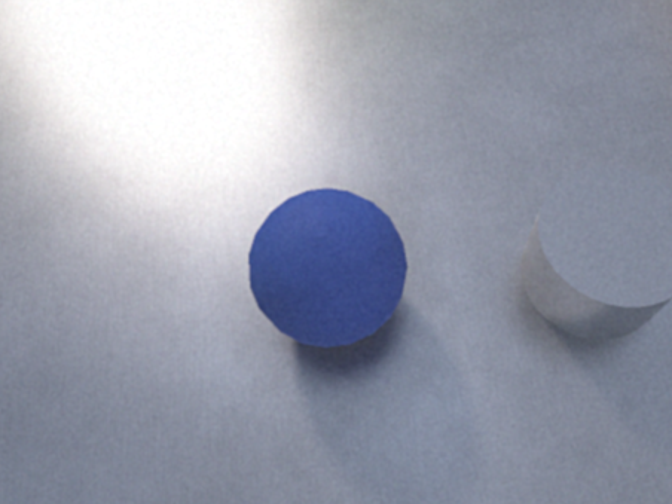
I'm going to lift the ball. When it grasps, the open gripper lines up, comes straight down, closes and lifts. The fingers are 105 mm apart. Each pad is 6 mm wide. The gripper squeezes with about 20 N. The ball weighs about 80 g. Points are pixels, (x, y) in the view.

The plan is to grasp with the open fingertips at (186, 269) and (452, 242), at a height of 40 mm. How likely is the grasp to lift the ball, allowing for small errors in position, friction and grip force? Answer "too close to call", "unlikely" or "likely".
likely
